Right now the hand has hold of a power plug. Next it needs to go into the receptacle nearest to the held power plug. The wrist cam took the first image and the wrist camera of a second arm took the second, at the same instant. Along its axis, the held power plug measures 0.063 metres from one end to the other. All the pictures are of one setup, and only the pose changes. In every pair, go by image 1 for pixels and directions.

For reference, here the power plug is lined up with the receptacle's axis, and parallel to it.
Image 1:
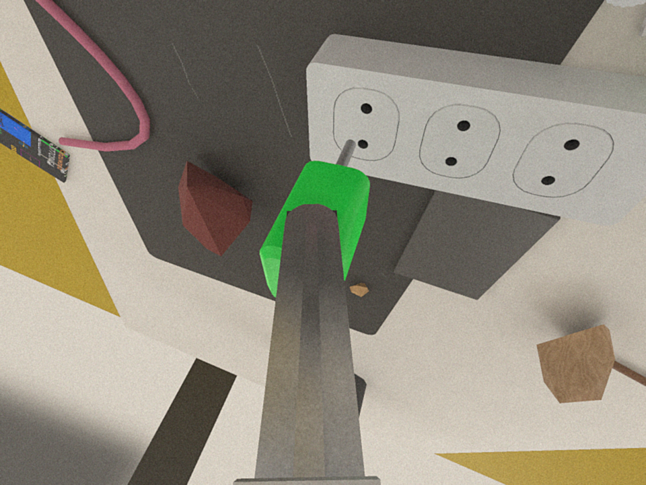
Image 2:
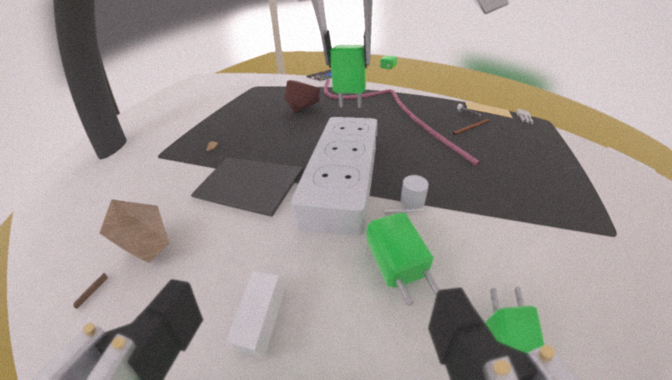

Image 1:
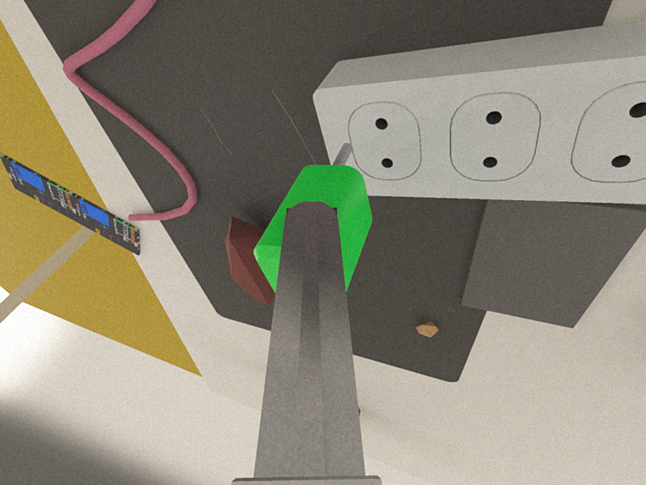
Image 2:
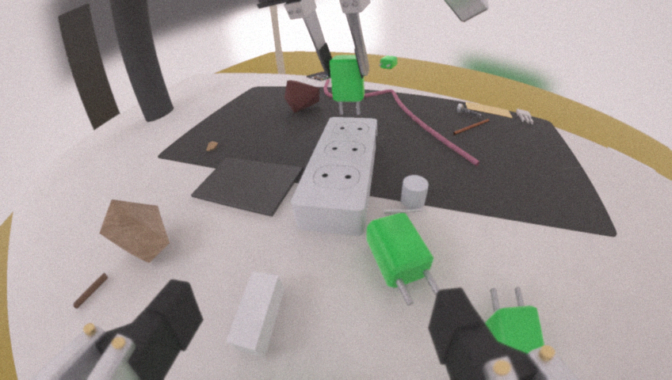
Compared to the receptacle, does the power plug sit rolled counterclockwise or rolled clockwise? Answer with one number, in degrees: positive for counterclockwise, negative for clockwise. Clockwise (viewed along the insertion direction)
0

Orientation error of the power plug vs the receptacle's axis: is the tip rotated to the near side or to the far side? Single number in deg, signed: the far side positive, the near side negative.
-1

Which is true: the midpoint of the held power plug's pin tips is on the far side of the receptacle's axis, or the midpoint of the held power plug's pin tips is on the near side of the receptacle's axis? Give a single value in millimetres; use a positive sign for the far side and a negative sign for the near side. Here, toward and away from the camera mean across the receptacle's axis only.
7.8

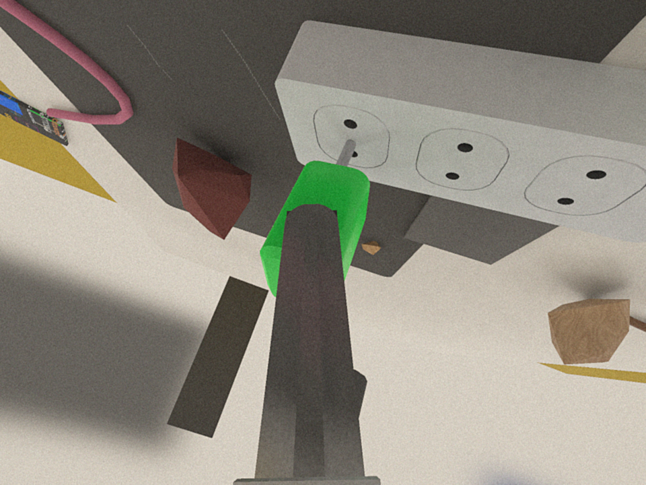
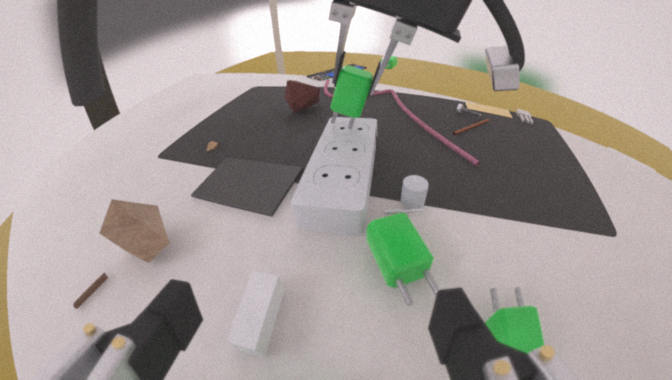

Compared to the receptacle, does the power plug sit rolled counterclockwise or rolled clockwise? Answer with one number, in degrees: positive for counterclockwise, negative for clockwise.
0

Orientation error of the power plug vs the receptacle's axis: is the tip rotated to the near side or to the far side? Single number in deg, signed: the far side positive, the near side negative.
18

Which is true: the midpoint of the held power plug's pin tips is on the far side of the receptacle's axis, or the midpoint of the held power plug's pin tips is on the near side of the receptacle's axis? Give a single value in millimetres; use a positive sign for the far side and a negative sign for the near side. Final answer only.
10.1

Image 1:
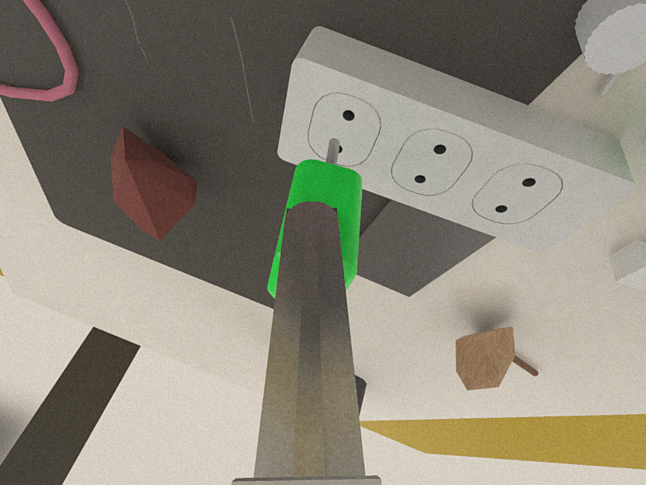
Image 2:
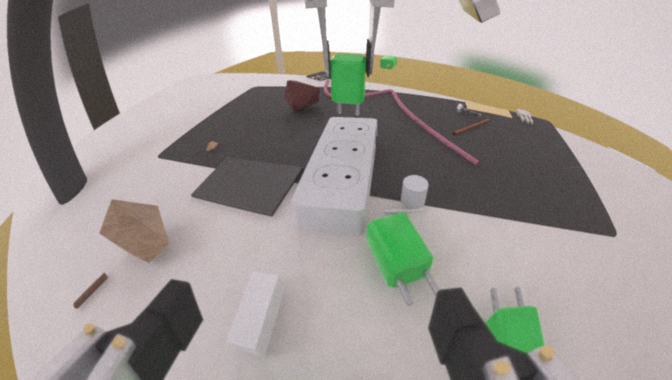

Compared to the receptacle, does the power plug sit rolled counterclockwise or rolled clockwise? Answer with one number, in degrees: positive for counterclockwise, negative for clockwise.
0

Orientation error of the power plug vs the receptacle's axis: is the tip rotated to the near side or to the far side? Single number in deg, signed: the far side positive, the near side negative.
3

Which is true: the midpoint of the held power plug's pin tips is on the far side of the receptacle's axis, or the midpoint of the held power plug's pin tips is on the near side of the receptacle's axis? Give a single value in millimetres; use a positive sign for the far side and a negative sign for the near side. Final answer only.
2.5

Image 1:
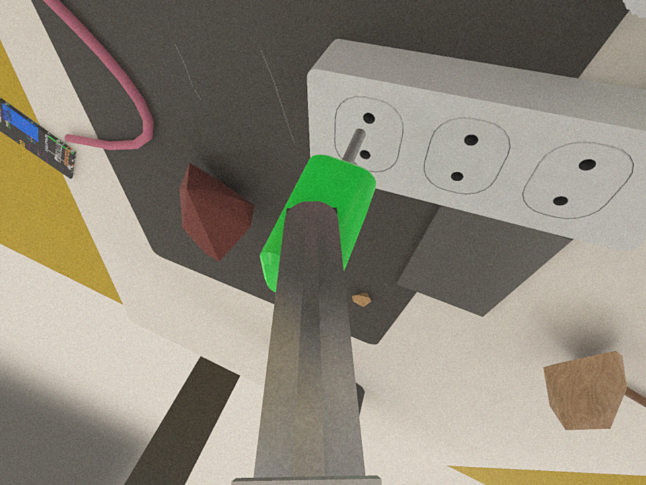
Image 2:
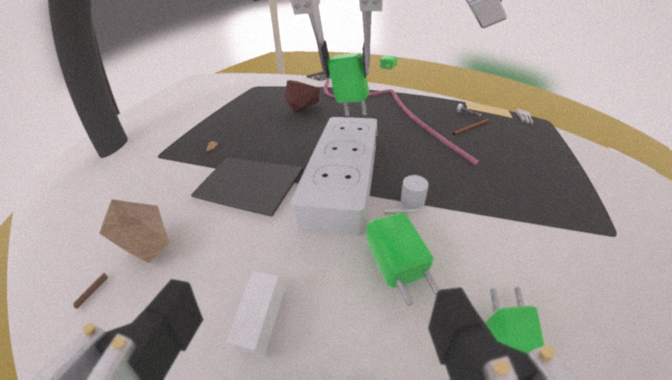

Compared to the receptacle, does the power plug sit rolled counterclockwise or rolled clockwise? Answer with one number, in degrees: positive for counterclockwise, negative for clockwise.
-8

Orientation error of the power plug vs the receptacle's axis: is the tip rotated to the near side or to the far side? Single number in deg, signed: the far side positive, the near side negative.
-8

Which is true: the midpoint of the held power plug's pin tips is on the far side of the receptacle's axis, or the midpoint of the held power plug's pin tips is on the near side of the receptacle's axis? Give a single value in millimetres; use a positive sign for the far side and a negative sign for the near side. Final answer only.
-5.7

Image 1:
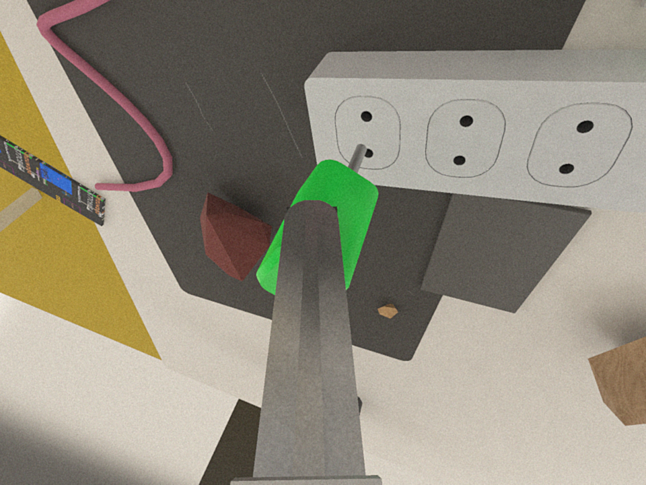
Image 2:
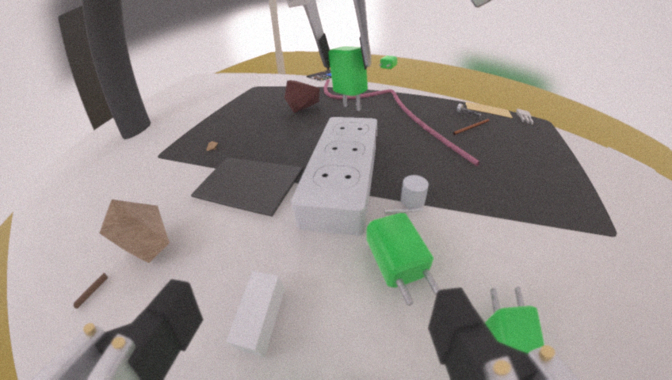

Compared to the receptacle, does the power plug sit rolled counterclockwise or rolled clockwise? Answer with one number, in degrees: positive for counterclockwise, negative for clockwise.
-36

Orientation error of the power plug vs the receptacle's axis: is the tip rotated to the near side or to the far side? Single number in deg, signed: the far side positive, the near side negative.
-3

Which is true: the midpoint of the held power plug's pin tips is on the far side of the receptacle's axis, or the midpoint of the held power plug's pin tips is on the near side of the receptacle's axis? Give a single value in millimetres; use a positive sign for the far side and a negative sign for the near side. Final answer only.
-0.8
